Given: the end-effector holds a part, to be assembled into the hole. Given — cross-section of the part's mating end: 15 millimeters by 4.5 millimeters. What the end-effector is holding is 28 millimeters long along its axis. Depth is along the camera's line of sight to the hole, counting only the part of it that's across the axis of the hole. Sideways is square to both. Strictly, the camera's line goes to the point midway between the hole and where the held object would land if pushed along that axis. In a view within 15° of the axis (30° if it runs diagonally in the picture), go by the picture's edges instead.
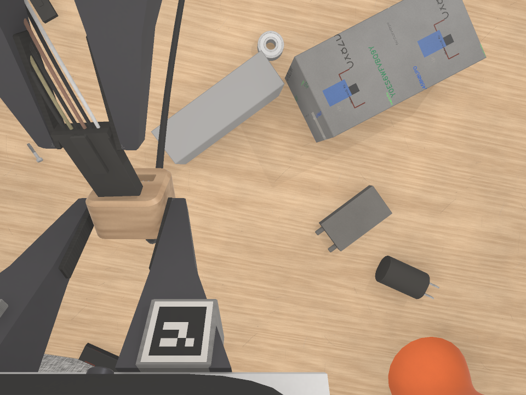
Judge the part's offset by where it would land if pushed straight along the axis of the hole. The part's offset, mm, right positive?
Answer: -6 mm
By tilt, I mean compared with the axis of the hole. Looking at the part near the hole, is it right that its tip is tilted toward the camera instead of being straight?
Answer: No
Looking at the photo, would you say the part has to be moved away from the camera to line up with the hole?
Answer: Yes
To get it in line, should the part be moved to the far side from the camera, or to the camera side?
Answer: To the far side from the camera, 9 mm.
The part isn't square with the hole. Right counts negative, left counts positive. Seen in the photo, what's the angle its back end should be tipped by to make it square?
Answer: -11°
